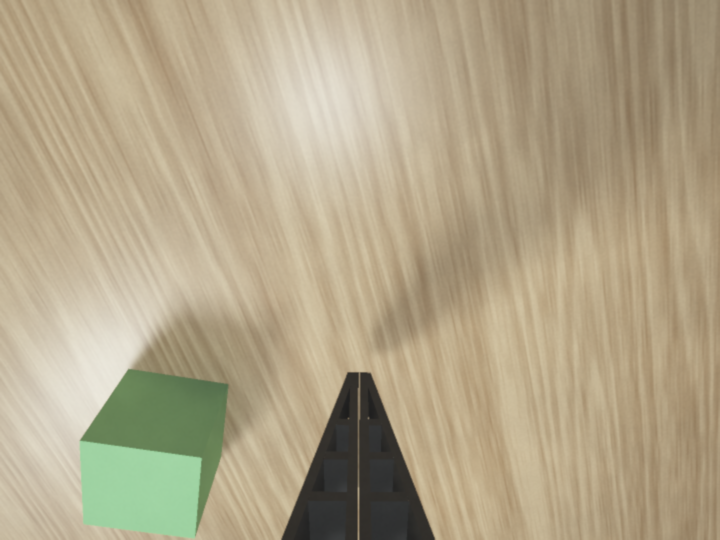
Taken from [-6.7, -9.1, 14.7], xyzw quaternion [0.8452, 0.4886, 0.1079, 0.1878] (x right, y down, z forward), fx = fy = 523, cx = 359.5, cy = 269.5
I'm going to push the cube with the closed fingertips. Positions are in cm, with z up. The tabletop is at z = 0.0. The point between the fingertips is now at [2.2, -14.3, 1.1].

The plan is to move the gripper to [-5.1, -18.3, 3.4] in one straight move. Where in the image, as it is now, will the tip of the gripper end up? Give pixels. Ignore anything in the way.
[70, 297]

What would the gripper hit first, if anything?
Nothing

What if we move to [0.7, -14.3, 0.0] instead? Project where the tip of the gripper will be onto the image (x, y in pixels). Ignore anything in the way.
[336, 331]

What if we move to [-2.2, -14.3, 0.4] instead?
[285, 263]

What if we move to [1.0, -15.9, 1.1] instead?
[295, 375]

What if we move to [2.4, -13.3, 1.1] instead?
[389, 375]

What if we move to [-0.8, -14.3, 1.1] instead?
[308, 311]
